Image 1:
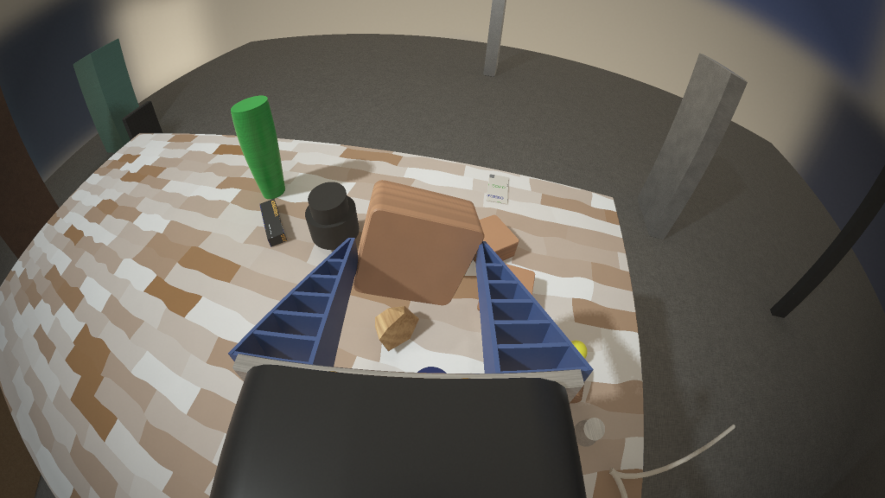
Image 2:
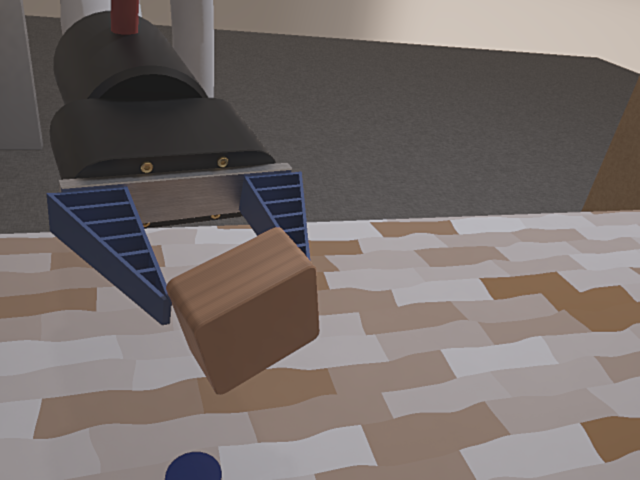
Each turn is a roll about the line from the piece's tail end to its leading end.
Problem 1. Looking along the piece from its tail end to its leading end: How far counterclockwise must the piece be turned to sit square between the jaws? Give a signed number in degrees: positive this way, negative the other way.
18
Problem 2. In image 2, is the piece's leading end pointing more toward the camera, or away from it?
toward
